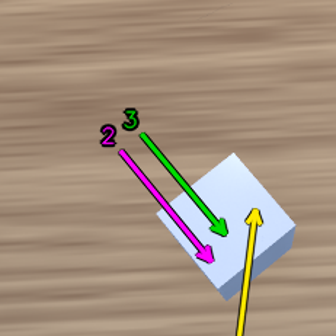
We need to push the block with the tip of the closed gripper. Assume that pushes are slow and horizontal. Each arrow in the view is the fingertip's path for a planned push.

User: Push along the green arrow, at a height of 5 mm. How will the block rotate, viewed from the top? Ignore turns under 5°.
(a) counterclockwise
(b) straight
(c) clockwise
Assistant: b
